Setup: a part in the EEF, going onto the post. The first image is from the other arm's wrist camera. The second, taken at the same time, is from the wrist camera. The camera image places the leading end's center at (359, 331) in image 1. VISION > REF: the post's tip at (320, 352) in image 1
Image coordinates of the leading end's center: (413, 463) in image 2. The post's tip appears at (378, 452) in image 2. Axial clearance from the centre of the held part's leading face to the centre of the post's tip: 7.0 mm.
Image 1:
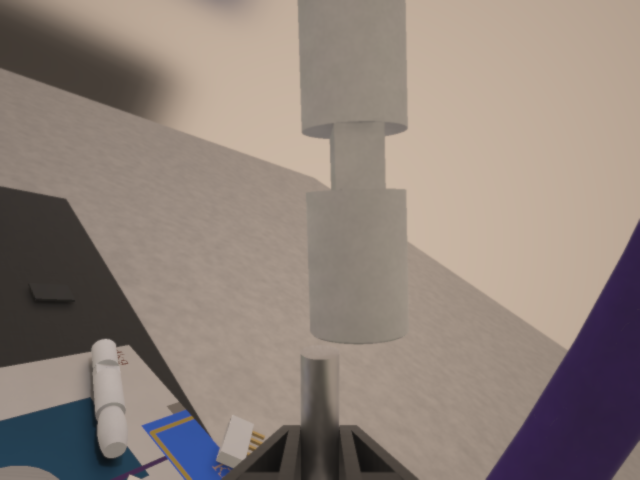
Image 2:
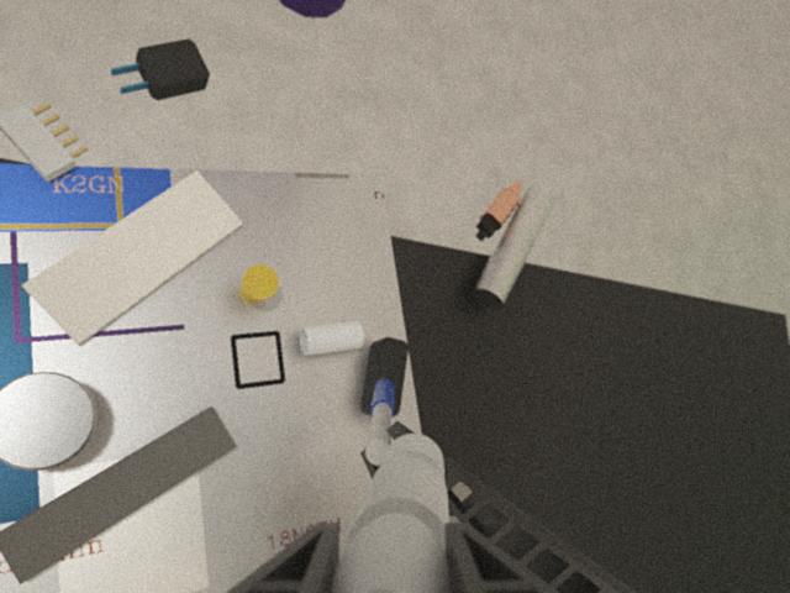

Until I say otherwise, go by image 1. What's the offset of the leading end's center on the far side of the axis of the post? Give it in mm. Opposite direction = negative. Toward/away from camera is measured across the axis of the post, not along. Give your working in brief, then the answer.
Image 1: leading end at (359, 331), post at (320, 352)
Image 2: leading end at (413, 463), post at (378, 452)
Let g be the gap along the axis, d the offset away from image 1's camera, and s the offset to the right in image 1
s ≈ 7.3 mm
In image 1 it looks 3.6 mm out along the axis: 0.93 g + 0.36 d - 0.01 s = 3.6
In image 2 it looks 2.2 mm out along the axis: 0.24 g - 0.7 d - 0.67 s = 2.2
Solving: g = 6.9 mm, d = -7.7 mm
Answer: -7.7
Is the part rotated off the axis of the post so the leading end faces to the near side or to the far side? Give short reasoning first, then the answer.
If it were straight, the part would be seen about 71° from end-on
It's seen about 76° from end-on
Its back end leans 76 - 71 = 5° to the far side, so its leading end points to the near side
Answer: Near side
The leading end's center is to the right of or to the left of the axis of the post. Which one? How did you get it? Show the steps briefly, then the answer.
Leading end at (359, 331), post at (320, 352)
Gap along the axis ≈ 7.0 mm
Pushed straight on, it lands at (358, 368)
Its miss has a component of 38.7 px right
Scale that way ≈ 5.31 px/mm
Offset = 38.7 / 5.31 = 7.3 mm
Answer: Right
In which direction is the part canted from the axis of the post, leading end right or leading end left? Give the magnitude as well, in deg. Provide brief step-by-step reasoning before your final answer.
Leading end at (359, 331)
50 mm back along its center line: (352, 44)
If it were straight, that would be at (362, 36)
The difference has a component of 9.5 px left
At about 5.98 px/mm, that's 9.5 / 5.98 = 1.6 mm
Its back end leans asin(1.6 / 50) = 2° that way, so its leading end points right
Answer: Right, 2°
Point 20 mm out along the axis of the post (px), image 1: (320, 251)
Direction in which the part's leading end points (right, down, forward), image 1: [0.03, 1.00, 0.06]
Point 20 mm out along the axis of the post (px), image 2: (376, 470)
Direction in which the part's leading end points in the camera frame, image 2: [0.07, 0.06, 1.00]
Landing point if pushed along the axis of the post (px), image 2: (412, 457)
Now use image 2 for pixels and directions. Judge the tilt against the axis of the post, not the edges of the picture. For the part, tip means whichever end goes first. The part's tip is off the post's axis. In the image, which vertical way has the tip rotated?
Down
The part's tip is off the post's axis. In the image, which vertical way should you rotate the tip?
Up
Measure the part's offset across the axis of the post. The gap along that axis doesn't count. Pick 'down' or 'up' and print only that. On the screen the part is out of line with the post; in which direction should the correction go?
up
